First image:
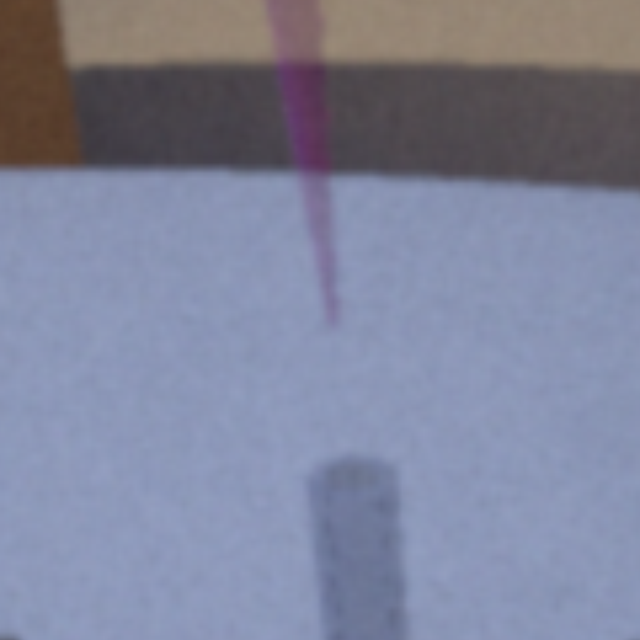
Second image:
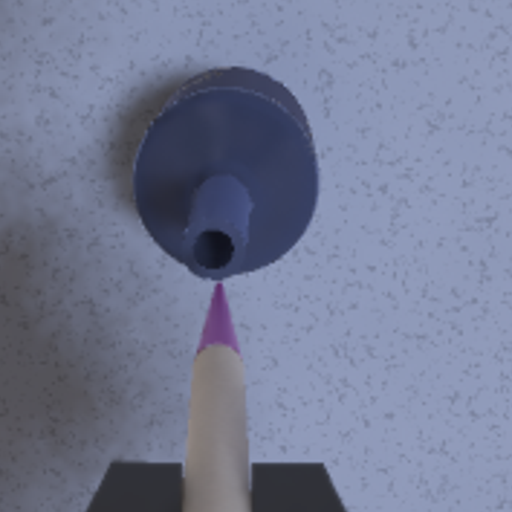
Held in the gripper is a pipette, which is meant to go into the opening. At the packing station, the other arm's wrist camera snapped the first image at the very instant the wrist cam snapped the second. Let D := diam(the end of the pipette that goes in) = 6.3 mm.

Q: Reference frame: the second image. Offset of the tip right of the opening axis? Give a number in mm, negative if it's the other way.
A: 1.7
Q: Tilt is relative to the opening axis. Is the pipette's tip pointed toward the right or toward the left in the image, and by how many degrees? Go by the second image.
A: Toward the left, 2°
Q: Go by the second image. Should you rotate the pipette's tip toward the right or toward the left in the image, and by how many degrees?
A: Toward the right, 2°
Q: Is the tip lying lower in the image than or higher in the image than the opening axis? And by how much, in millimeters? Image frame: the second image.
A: 1.3 mm lower
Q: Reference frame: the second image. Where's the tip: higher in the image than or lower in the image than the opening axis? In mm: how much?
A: 1.3 mm lower
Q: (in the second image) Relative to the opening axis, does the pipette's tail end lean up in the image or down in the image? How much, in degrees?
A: 1° up
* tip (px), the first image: (333, 326)
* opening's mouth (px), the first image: (352, 477)
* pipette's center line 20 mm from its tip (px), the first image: (313, 162)
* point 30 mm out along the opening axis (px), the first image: (333, 244)
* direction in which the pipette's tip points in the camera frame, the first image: [0.10, 0.85, 0.51]
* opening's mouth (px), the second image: (213, 249)
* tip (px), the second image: (219, 285)
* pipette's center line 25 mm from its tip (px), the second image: (218, 329)
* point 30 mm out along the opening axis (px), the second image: (204, 295)
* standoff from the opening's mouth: 19.1 mm
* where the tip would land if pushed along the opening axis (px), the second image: (223, 257)
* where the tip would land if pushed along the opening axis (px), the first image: (345, 469)
